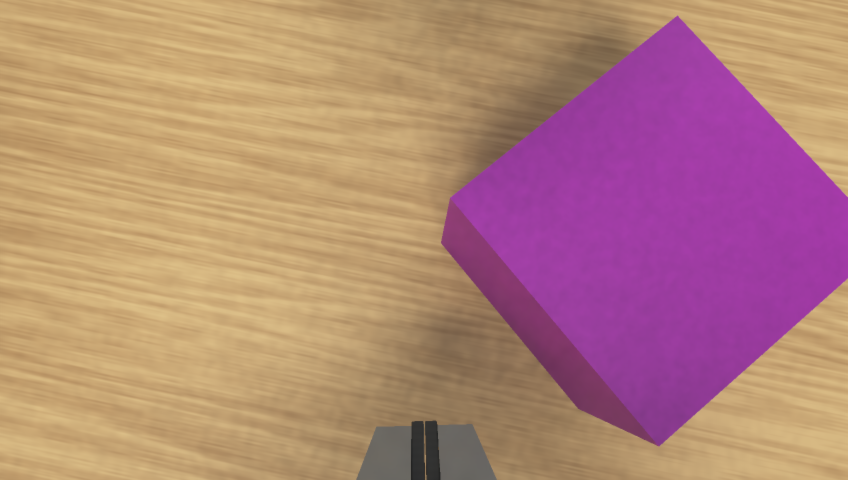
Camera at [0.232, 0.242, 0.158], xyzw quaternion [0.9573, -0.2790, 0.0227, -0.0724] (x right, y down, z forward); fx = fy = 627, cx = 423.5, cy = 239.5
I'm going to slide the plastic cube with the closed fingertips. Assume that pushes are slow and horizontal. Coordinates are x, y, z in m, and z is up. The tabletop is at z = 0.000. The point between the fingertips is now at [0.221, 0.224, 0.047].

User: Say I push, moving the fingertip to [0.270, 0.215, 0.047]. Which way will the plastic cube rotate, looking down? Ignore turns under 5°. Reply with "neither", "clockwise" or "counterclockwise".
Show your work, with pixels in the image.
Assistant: The push goes from [425, 459] to [690, 347].
In the image, it goes mostly right.
The center of mass is at [620, 242]. Projected to the push's height, it's at [656, 225].
The push's line passes below the center of mass.
Pushing right, below the center of mass, turns it counterclockwise.
Answer: counterclockwise
